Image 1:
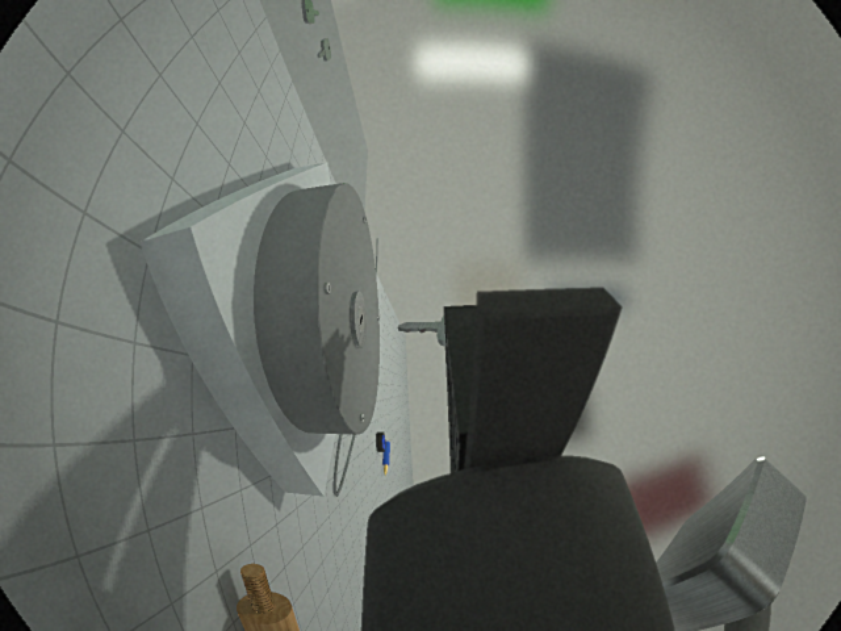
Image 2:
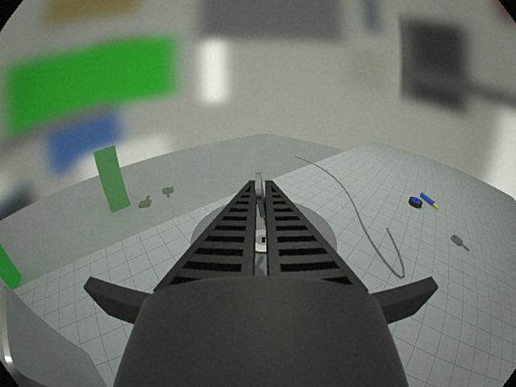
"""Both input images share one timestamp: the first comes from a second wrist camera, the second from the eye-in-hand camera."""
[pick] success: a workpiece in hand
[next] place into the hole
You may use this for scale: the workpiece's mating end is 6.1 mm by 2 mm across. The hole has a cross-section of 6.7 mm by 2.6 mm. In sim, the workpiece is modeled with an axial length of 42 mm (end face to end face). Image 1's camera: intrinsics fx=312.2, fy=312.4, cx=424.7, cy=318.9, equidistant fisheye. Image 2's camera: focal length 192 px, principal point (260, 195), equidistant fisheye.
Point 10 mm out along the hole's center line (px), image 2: (263, 229)
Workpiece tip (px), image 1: (398, 327)
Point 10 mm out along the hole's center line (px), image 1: (382, 318)
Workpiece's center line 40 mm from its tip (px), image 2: (258, 182)
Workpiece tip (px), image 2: (266, 226)
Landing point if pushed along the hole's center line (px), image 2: (266, 244)
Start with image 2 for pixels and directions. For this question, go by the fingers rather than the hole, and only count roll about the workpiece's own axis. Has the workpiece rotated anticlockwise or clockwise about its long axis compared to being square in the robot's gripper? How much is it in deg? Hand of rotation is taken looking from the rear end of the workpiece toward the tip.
Unclear from this view: probably between 11° clockwise and 32° anticlockwise. A closer look or another angle would help.
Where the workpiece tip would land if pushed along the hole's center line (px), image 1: (360, 329)
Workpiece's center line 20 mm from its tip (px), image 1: (441, 327)
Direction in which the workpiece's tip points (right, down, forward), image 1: [-0.95, 0.01, 0.30]
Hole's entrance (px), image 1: (361, 319)
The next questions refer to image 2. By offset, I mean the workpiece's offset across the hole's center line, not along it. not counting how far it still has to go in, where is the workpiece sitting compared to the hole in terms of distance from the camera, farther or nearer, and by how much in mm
nearer, 5.7 mm
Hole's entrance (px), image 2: (263, 239)
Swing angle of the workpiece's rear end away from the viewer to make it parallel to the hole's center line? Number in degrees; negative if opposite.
+16
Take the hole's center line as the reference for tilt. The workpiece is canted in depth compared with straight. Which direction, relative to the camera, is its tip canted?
Away from the camera
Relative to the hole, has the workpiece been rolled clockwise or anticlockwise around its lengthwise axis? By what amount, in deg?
Hard to tell from this view: probably between 18° clockwise and 25° anticlockwise. A closer look or another angle would help.
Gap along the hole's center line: 17.8 mm
